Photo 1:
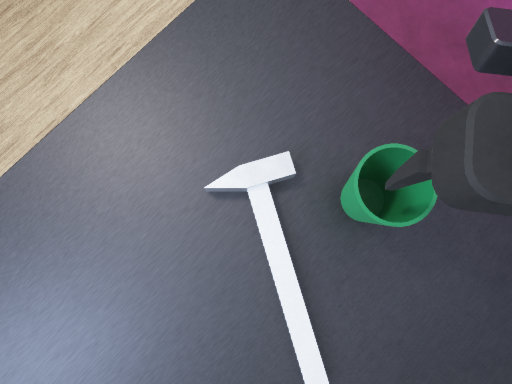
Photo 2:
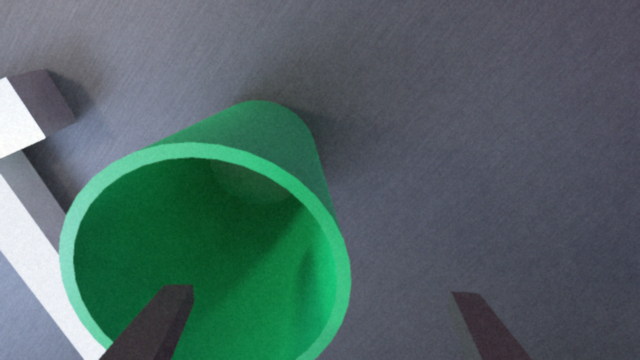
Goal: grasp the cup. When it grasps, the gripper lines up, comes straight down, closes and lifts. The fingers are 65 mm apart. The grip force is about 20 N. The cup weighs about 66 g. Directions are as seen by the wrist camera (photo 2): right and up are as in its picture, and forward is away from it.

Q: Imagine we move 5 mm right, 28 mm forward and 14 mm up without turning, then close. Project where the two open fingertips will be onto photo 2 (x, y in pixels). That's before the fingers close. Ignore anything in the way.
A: (234, 226) and (439, 231)

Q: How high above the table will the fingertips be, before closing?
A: 69 mm

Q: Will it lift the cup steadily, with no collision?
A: Yes

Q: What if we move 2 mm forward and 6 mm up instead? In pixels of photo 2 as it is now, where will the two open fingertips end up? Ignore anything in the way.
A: (195, 268) and (447, 275)

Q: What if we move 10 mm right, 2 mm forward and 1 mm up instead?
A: (236, 285) and (487, 292)
